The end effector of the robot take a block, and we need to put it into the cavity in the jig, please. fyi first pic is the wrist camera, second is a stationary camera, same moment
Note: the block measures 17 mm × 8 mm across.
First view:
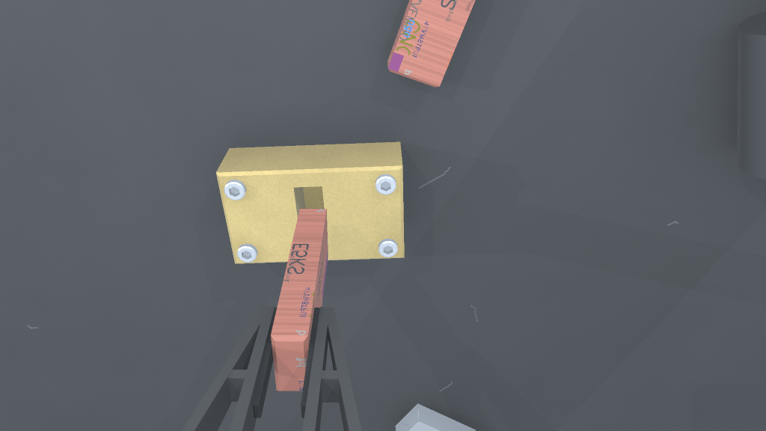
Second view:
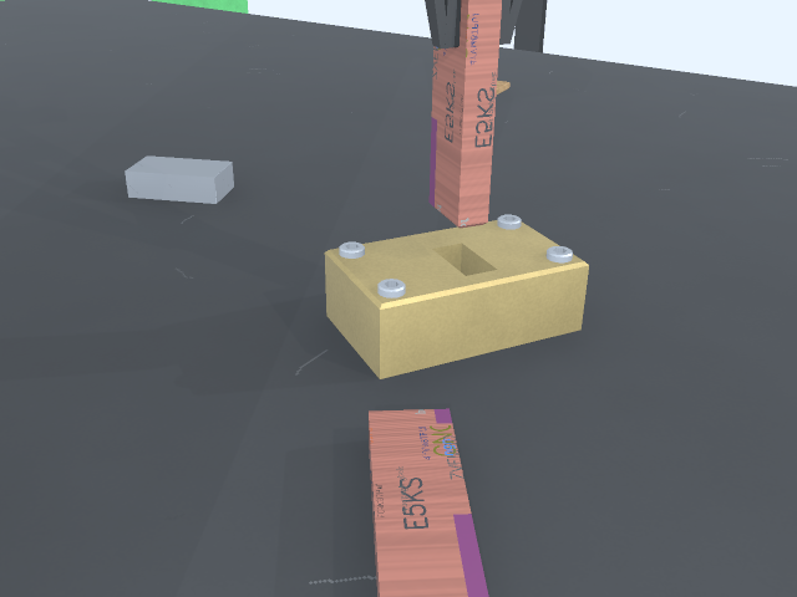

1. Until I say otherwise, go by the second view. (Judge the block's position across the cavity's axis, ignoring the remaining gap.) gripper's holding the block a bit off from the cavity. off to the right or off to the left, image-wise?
to the left

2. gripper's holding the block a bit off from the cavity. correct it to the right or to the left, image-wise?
to the right

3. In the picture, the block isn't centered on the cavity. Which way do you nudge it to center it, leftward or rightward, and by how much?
Rightward, 2 mm

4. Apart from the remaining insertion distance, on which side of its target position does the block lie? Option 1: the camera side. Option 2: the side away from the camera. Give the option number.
1

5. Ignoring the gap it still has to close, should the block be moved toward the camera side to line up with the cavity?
No

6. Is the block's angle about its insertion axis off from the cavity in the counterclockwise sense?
No.

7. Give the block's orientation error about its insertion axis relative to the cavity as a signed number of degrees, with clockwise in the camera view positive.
3°

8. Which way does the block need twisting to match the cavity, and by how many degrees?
Counterclockwise, 3°
